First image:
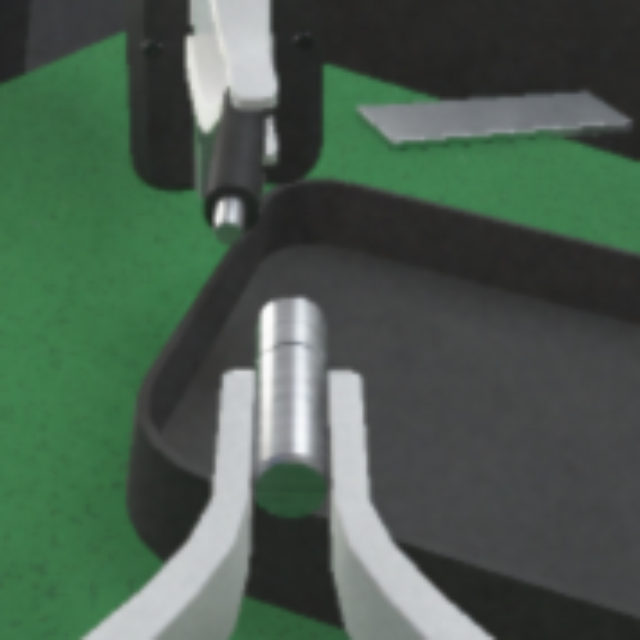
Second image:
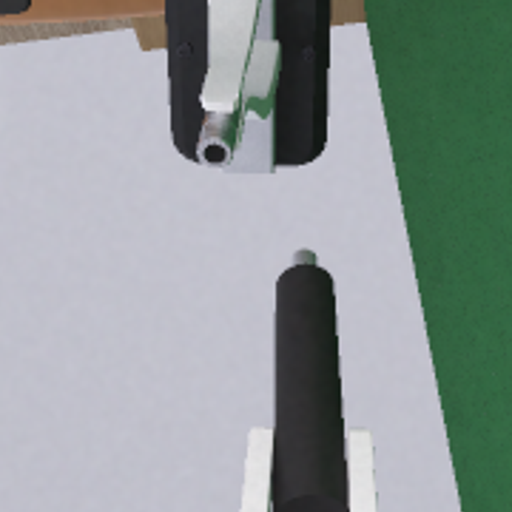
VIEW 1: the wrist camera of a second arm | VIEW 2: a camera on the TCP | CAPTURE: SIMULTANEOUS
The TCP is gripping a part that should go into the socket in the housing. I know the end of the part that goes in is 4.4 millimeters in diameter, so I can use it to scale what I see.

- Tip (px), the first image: (227, 232)
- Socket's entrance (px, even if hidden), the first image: (292, 324)
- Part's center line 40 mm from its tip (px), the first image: (244, 118)
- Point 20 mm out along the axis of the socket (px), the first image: (292, 223)
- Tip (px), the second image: (304, 258)
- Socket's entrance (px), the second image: (214, 153)
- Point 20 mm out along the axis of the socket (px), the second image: (203, 208)
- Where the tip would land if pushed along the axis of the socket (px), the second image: (310, 114)
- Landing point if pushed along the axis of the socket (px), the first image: (205, 465)
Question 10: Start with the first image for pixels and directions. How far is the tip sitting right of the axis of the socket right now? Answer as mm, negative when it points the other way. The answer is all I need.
-9.4
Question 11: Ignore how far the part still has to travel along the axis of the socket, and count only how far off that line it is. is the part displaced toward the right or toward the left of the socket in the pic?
toward the left
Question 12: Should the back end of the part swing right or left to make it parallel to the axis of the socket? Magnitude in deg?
Left, 1 degree
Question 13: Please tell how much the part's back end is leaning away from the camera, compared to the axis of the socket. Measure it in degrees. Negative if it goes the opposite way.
3
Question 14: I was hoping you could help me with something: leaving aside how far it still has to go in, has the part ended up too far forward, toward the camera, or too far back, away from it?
back
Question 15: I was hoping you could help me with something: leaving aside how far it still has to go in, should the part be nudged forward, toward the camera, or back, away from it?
forward
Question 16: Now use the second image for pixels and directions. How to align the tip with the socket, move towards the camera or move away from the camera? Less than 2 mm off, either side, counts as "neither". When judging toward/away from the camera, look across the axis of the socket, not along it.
Away
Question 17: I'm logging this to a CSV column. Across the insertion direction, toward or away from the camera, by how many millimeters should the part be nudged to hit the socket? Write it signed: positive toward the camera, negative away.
-12.7
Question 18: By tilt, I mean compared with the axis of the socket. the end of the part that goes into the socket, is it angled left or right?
left
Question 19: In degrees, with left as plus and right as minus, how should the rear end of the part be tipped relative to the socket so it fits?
+3°
